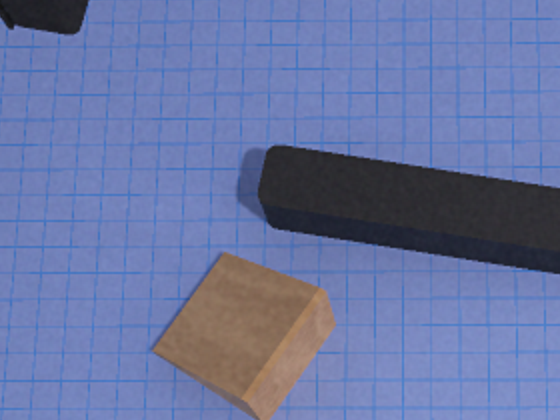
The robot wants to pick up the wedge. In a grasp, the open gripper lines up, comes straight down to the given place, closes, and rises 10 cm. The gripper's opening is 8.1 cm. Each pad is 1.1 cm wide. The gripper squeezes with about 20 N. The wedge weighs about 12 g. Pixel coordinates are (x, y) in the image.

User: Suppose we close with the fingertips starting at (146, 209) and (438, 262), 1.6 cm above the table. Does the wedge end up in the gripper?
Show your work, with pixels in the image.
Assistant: Way in: clear.
Between the pads: nothing. They close 0.5 cm to the side of it.
Answer: No
